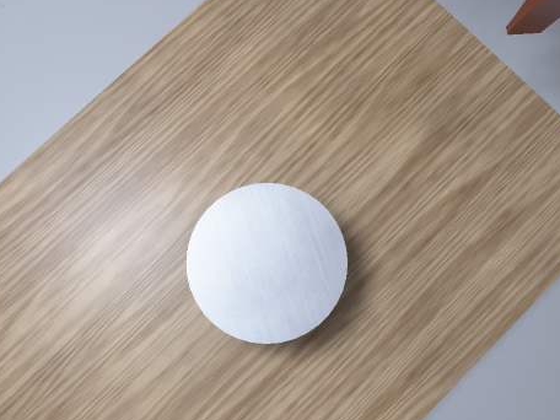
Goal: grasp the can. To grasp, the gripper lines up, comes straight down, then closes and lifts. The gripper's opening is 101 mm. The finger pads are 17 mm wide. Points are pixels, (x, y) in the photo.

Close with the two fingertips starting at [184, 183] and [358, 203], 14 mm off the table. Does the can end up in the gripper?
No
